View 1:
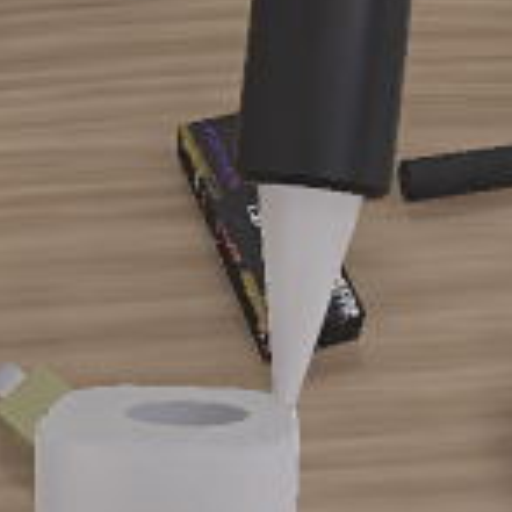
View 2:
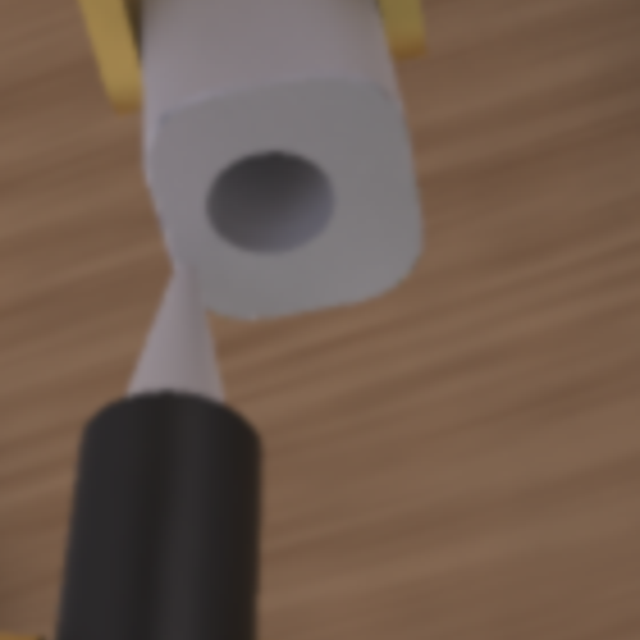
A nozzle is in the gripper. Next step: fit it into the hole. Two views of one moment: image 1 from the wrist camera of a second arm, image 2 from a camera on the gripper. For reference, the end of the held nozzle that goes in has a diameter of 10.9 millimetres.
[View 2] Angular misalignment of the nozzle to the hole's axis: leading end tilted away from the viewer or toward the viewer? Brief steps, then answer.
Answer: If it were straight, the nozzle would be seen about 40° from end-on
It's seen about 44° from end-on
Its tail end leans 44 - 40 = 4° away from the viewer, so its leading end points toward the viewer
Final answer: Toward
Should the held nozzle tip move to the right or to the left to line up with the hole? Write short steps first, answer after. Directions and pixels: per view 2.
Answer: Leading end at [185, 270], hole at [270, 204]
Gap along the axis ≈ 0.2 mm
Pushed straight in, it lands at [185, 269]
Its miss has a component of 89.4 px to the left
Scale that way ≈ 10.25 px/mm
Offset = 89.4 / 10.25 = 8.7 mm
Final answer: Right
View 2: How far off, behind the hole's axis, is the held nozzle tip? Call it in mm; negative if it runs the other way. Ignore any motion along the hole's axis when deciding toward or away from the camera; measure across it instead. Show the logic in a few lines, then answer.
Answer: View 2: leading end at [185, 270], hole at [270, 204]
View 1: leading end at [284, 402], hole at [187, 413]
Let g be the gap along the axis, d the offset away from view 2's camera, and s the offset to the right in view 2
s ≈ -8.7 mm
In view 2 it looks 5.6 mm out along the axis: 0.62 g + 0.79 d + 0.04 s = 5.6
In view 1 it looks 1.3 mm out along the axis: 0.98 g + 0.19 d + 0.04 s = 1.3
Solving: g = 0.3 mm, d = 7.3 mm
Final answer: 7.3
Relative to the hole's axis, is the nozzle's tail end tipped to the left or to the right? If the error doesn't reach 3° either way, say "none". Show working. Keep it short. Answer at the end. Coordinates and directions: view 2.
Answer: Leading end at [185, 270]
30 mm back along its center line: [166, 514]
If it were straight, that would be at [194, 500]
The difference has a component of 30.1 px to the left
At about 11.68 px/mm, that's 30.1 / 11.68 = 2.6 mm
Its tail end leans asin(2.6 / 30) = 5° that way, so its leading end points to the right
Final answer: Left
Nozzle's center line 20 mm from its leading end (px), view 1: [308, 210]
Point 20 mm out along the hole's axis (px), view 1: [191, 209]
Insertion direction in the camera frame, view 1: [-0.01, 0.98, 0.20]
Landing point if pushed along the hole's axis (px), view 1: [284, 404]
